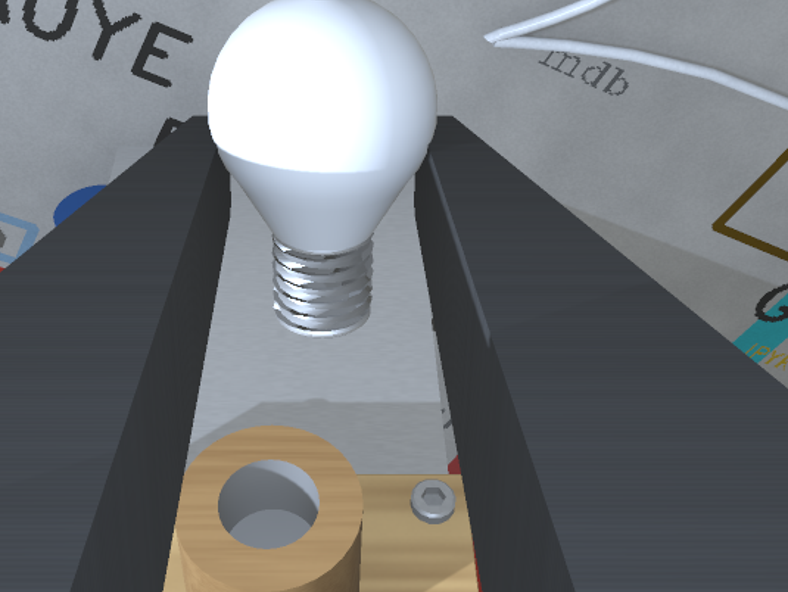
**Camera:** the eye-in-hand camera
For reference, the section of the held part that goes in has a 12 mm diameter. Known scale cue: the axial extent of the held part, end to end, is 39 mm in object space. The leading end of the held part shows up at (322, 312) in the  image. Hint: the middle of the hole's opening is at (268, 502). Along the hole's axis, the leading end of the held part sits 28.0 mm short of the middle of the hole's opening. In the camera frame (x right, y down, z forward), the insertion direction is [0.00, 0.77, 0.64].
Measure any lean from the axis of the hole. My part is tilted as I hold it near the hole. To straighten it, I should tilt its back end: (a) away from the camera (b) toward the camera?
b
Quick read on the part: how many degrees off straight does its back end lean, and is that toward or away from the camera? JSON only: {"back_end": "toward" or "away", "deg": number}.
{"back_end": "away", "deg": 13}
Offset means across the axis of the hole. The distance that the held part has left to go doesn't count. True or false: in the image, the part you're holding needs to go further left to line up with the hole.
True
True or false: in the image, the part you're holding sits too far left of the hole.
False
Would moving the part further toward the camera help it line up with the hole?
Yes
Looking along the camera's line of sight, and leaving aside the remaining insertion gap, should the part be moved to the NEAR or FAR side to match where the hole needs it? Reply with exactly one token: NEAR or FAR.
NEAR
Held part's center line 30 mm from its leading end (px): (322, 78)
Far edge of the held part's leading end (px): (320, 286)
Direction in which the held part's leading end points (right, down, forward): [0.00, 0.89, 0.45]
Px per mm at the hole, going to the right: 7.6
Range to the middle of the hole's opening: 14.2 cm
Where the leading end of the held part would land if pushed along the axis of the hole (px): (322, 451)
